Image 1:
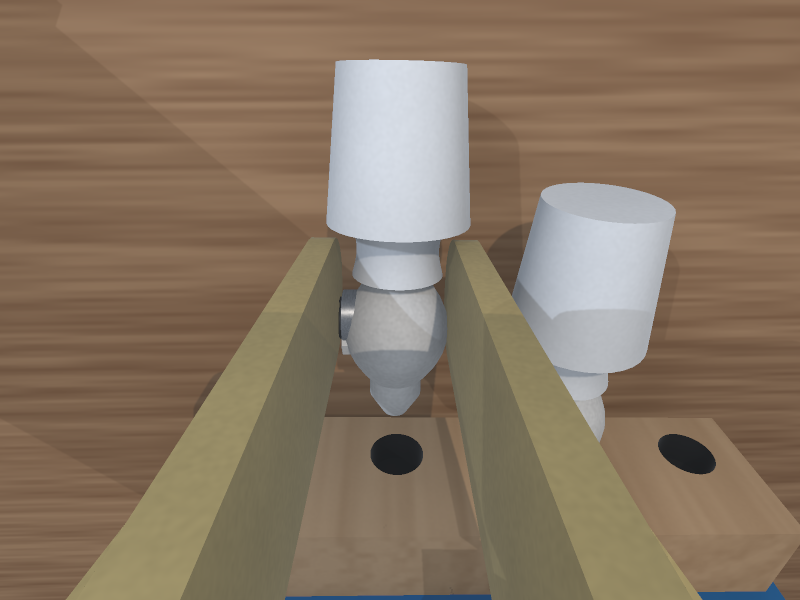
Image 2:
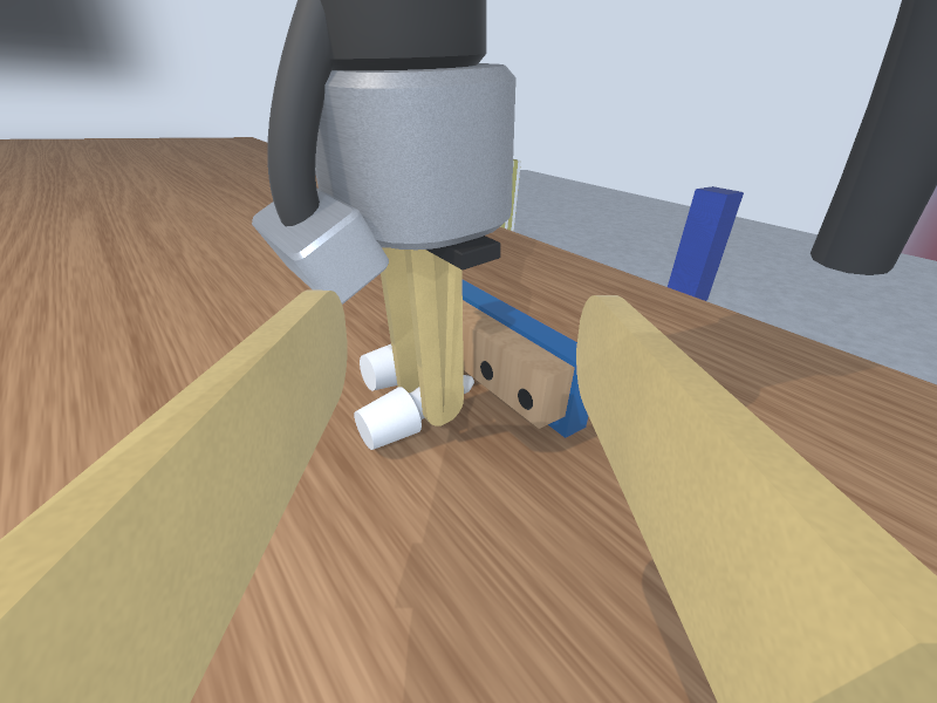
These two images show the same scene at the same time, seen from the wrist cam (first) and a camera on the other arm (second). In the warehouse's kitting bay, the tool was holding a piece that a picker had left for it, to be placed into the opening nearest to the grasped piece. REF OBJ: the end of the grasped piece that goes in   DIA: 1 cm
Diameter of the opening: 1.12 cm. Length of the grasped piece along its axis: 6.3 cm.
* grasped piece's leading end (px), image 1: (394,408)
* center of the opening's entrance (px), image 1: (396,453)
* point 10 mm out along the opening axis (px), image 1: (397,418)
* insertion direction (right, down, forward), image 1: [-0.03, 0.87, 0.50]
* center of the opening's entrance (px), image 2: (486,370)
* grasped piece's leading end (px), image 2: (471,380)
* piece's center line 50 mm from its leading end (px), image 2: (388,419)
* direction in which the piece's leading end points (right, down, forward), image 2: [0.80, -0.35, 0.48]
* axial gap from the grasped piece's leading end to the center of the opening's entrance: 10.6 mm
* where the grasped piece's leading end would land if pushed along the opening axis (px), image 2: (487,374)
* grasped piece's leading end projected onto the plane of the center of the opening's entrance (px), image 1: (393,445)
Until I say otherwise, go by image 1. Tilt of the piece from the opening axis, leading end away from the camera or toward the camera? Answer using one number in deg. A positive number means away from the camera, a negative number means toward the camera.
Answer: -6
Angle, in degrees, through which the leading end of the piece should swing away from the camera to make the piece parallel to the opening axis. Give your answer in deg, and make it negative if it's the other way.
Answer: +6
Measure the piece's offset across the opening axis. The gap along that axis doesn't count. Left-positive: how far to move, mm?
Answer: -0.7 mm
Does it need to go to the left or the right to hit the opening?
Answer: right
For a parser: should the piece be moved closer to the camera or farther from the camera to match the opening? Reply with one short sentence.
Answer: It should be moved closer to the camera.
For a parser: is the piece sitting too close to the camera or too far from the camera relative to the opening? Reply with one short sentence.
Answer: It is too far from the camera.
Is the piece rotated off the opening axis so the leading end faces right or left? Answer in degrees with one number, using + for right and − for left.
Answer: 0
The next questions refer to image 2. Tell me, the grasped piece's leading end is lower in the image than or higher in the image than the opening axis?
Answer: lower
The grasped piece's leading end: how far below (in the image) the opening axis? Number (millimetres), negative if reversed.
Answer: +2.0
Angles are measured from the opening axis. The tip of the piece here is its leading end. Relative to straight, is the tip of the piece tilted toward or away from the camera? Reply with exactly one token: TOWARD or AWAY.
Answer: TOWARD
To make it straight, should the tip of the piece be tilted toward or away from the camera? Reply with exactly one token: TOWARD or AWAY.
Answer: AWAY
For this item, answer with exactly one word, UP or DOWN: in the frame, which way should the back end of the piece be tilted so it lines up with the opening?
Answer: UP
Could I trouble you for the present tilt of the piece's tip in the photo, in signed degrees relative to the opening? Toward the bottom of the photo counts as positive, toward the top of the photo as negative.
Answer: -5°
